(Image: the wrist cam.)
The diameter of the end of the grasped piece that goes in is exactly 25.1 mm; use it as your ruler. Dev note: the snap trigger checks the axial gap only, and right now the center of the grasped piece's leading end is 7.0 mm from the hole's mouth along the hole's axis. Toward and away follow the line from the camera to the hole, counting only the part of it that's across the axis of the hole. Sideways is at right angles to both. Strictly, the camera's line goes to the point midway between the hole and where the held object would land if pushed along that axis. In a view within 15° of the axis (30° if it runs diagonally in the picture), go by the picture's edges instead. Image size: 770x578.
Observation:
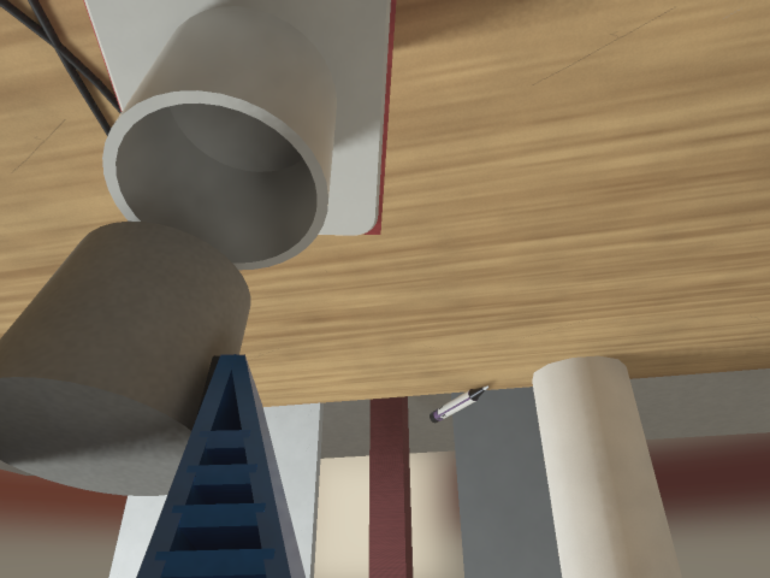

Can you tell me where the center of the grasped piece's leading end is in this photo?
(165, 287)

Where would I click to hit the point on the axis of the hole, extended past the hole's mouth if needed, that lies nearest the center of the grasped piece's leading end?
(208, 228)

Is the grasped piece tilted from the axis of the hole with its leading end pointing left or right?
Right

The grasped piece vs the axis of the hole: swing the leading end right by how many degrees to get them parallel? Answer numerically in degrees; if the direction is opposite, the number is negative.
-4

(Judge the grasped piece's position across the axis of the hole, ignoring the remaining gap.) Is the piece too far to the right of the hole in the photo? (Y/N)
N

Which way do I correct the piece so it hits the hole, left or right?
right

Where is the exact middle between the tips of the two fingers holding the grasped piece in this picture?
(111, 385)

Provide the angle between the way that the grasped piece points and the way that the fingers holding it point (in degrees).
4

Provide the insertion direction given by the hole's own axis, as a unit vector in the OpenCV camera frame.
[-0.02, -0.73, 0.68]

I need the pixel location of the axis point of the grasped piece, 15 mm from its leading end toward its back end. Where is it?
(122, 377)

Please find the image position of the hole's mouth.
(219, 194)

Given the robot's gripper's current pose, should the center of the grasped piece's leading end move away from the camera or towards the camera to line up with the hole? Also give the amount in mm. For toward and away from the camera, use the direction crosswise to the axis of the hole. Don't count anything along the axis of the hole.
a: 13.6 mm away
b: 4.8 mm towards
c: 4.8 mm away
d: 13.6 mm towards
d

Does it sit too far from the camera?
Yes.

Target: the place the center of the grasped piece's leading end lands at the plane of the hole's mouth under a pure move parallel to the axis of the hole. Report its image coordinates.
(178, 252)

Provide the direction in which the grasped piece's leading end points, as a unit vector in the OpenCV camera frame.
[0.05, -0.72, 0.69]
